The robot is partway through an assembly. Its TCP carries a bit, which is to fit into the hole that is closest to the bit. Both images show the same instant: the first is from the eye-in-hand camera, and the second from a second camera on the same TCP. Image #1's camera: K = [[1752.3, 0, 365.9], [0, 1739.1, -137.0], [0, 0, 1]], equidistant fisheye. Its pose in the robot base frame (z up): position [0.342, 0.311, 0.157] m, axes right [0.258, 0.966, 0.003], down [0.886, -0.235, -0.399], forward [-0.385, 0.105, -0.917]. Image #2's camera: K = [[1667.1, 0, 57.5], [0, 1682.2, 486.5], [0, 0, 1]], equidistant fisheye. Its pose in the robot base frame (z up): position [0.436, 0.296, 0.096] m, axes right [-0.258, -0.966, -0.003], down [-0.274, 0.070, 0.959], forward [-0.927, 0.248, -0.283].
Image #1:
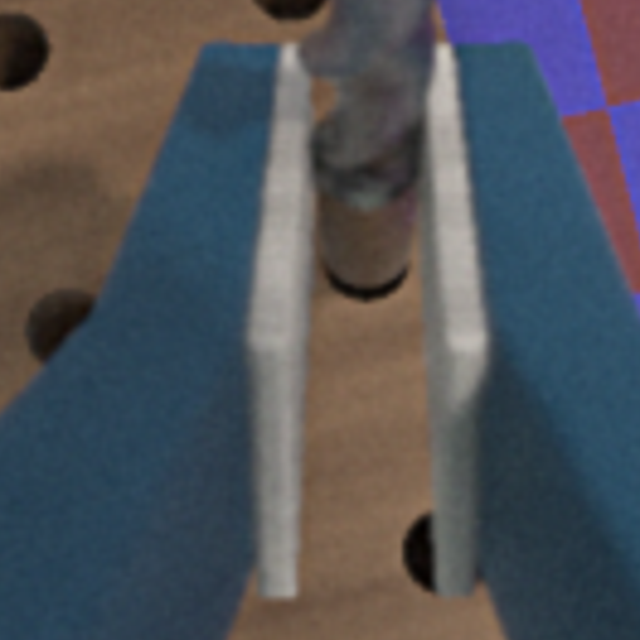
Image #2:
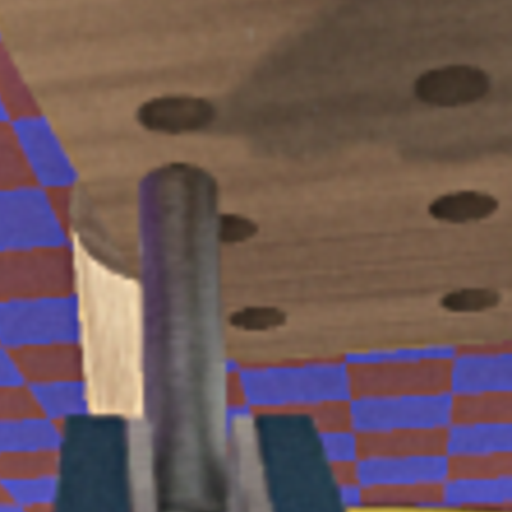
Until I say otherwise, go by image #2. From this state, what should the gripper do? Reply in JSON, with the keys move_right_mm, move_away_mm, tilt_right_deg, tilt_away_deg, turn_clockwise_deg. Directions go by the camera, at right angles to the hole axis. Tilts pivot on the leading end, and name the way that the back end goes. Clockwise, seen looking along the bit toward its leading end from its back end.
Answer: {"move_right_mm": 0.0, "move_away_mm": 0.0, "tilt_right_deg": 0, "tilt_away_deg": 0, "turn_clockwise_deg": 0}
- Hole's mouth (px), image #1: (366, 258)
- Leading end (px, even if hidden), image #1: (366, 244)
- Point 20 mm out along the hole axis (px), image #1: (367, 201)
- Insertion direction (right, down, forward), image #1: [0.00, 0.40, 0.92]
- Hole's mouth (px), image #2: (176, 114)
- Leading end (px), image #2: (177, 178)
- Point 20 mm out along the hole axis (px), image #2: (182, 345)
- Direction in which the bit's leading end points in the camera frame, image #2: [0.00, -0.96, 0.29]
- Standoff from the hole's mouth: 6 mm
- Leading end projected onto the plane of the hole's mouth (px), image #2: (175, 114)
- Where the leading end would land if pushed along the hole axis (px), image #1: (366, 259)
